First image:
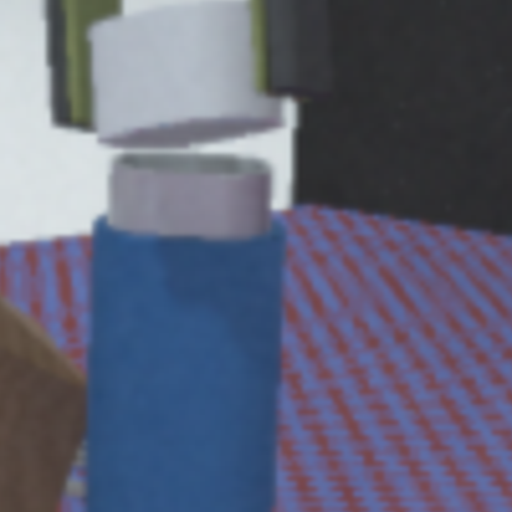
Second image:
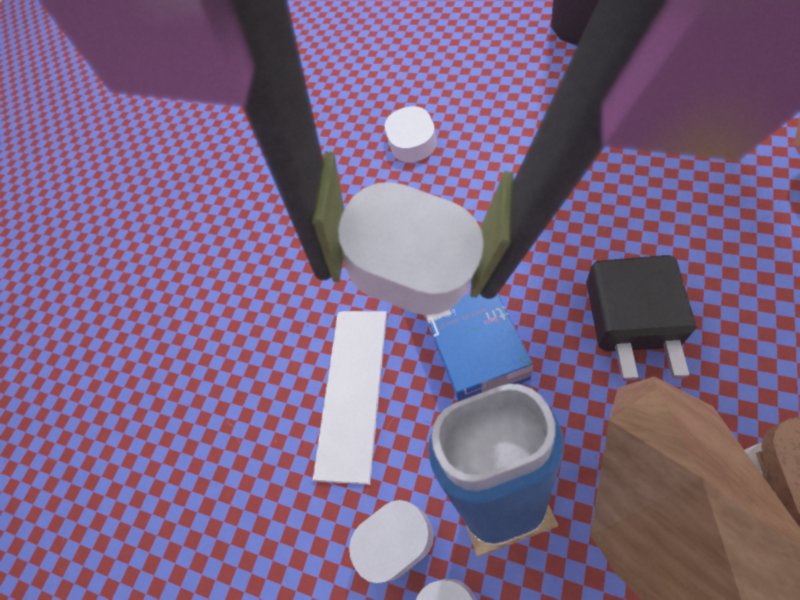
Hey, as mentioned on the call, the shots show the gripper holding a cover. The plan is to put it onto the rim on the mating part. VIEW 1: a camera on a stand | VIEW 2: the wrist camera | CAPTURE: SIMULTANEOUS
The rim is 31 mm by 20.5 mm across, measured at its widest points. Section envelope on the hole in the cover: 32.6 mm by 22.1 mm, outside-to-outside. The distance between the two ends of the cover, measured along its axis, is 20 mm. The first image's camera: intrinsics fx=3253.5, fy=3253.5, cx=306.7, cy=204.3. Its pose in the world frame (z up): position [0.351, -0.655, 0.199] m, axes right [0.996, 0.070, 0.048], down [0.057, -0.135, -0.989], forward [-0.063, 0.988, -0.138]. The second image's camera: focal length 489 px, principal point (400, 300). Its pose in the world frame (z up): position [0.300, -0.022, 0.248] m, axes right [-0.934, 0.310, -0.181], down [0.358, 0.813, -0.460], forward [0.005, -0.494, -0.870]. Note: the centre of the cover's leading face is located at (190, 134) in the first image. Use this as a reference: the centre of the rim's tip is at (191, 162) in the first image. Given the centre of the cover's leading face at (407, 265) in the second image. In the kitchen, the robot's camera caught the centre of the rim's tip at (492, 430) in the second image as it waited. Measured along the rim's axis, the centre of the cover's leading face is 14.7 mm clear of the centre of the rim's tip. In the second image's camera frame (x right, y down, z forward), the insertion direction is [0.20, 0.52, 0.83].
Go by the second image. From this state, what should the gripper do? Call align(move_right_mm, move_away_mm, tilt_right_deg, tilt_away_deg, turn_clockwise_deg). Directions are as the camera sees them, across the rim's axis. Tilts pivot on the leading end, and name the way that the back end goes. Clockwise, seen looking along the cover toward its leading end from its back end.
align(10.1, -46.6, -10, 18, -40)

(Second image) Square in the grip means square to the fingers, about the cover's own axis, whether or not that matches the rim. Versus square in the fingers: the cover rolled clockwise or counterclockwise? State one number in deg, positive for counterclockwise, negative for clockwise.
-15
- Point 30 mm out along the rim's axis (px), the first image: (197, 5)
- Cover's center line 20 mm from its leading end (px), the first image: (183, 20)
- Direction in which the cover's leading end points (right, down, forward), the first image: [0.07, 0.99, -0.12]
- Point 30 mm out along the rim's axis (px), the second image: (485, 386)
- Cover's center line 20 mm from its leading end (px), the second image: (410, 236)
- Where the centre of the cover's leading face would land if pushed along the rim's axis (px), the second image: (416, 293)
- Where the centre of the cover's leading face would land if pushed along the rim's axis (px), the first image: (187, 217)

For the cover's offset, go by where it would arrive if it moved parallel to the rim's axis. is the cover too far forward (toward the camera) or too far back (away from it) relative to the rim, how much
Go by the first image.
too far forward, 48 mm
